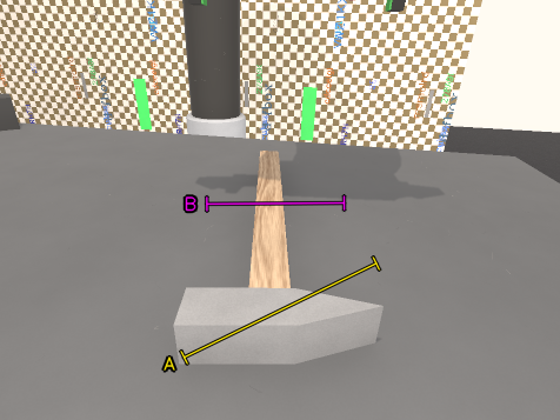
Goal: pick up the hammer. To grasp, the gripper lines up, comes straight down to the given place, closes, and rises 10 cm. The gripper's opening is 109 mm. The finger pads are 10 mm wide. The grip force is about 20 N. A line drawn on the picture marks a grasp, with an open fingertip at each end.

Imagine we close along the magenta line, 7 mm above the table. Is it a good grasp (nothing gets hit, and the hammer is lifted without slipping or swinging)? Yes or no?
No
